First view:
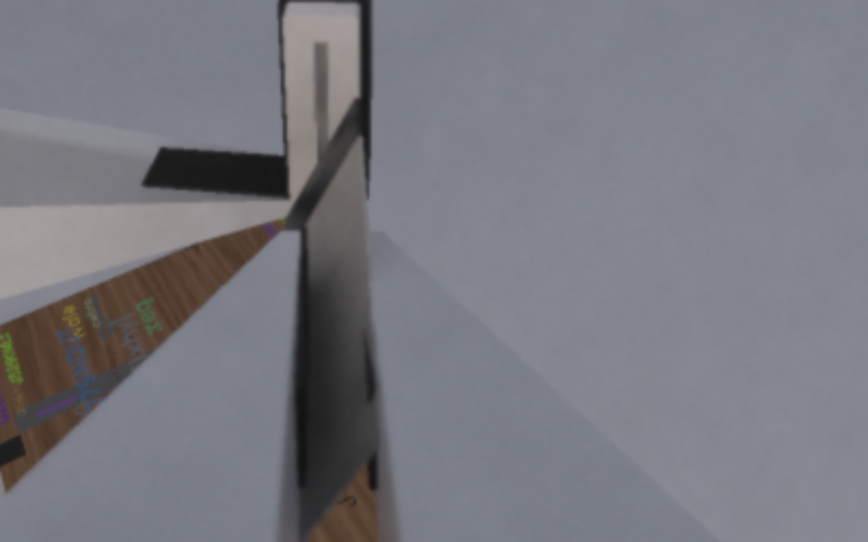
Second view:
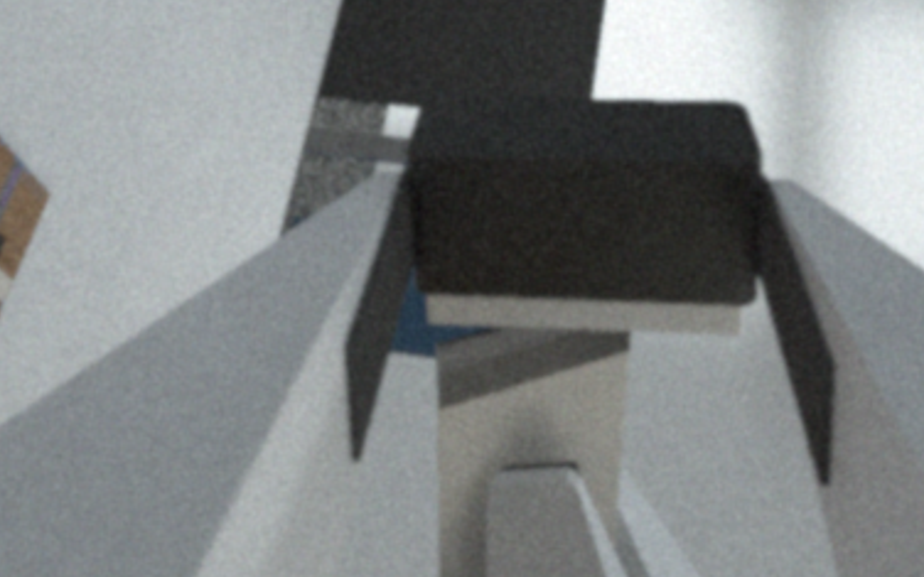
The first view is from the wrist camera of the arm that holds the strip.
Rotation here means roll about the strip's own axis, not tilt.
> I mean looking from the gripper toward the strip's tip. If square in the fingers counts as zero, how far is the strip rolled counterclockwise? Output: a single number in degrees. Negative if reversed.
-26
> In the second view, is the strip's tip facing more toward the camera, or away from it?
toward
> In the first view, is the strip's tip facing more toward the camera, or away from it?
away
